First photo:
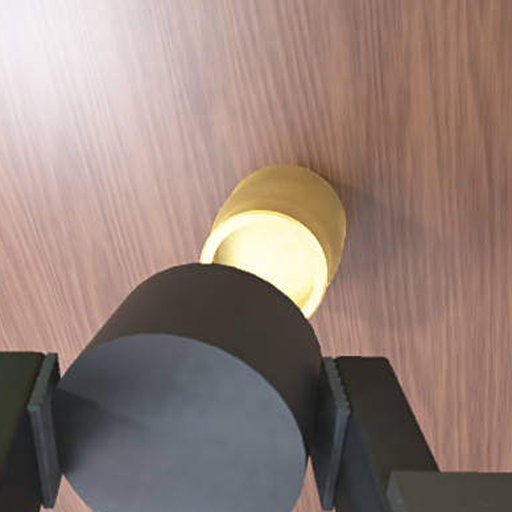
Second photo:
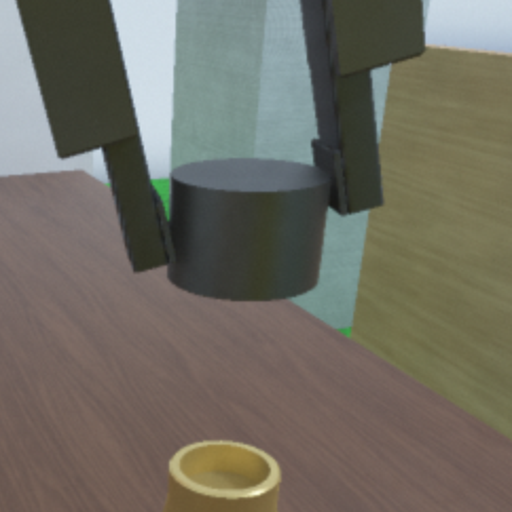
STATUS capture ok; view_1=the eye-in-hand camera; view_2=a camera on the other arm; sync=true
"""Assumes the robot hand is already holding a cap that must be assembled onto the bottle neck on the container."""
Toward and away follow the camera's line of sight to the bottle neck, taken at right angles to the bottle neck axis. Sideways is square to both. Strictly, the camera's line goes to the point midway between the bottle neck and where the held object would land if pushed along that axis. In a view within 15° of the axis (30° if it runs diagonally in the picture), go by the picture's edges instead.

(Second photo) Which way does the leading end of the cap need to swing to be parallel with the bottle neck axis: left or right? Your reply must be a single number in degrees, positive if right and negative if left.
0
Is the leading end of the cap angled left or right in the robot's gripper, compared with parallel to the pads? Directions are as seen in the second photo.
left
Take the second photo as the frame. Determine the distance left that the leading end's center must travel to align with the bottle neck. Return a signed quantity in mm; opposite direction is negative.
+0.4
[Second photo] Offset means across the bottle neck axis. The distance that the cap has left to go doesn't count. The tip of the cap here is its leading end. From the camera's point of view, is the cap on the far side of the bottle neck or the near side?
The near side
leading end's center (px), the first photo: [213, 368]
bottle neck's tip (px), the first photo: [261, 277]
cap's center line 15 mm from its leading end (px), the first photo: [192, 412]
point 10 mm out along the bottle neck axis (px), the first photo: [254, 291]
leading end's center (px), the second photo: [241, 276]
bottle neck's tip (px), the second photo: [224, 466]
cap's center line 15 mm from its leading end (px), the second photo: [245, 221]
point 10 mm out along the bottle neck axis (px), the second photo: [226, 438]
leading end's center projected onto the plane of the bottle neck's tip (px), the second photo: [224, 479]
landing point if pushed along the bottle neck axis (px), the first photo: [269, 249]
